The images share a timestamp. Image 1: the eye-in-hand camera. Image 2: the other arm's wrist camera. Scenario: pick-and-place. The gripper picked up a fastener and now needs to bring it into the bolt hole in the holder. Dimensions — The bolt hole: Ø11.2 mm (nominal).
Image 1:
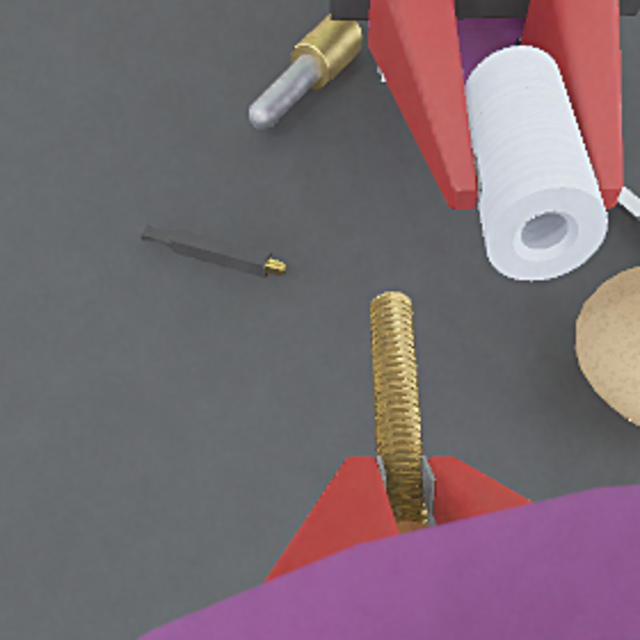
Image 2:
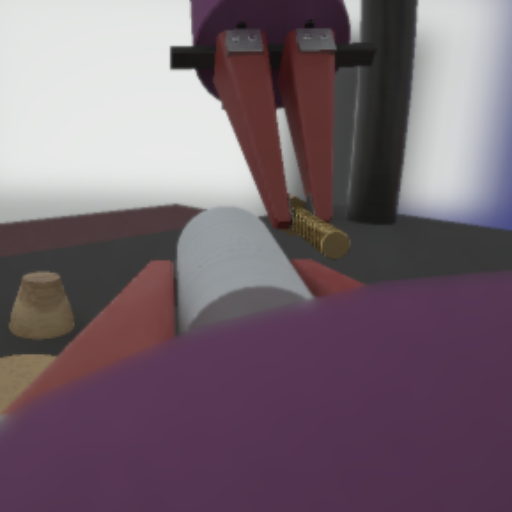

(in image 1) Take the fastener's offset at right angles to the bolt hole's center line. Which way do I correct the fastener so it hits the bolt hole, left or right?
right
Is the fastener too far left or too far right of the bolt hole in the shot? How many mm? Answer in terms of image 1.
Left, 37.7 mm
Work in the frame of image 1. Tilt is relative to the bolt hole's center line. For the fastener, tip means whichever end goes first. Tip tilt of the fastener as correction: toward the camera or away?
As correction, the tip should be tilted 4° away from the camera.
